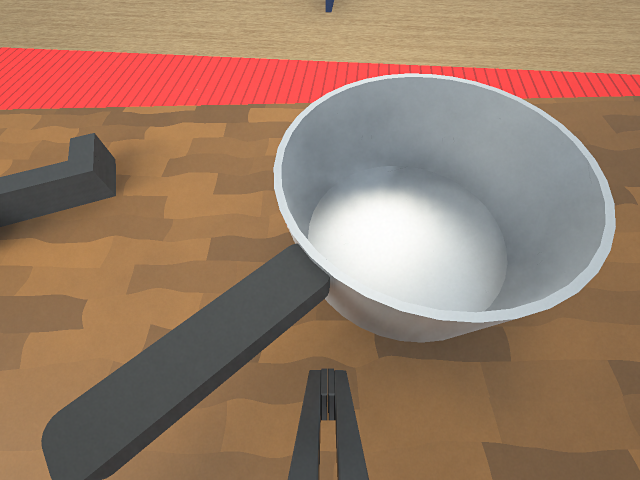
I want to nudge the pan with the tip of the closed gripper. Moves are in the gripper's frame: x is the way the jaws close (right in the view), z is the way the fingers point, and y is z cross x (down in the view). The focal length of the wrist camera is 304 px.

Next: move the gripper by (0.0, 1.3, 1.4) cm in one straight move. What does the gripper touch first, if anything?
Nothing

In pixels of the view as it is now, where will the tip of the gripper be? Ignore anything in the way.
(327, 385)

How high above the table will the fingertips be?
1.2 cm
